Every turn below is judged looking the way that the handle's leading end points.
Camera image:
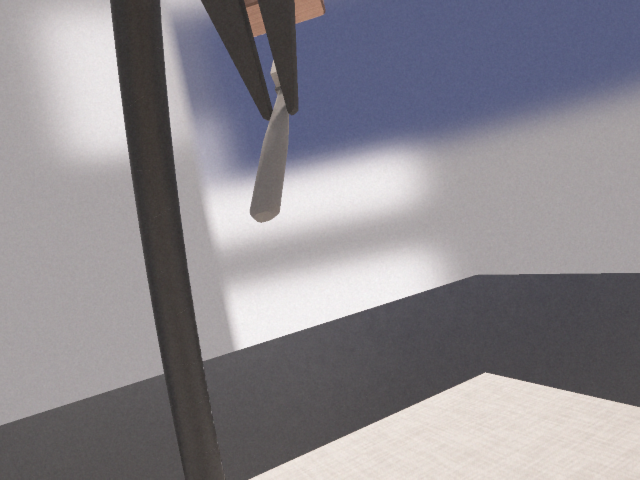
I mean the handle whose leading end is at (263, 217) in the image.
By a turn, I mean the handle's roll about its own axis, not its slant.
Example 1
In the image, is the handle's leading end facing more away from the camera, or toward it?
toward
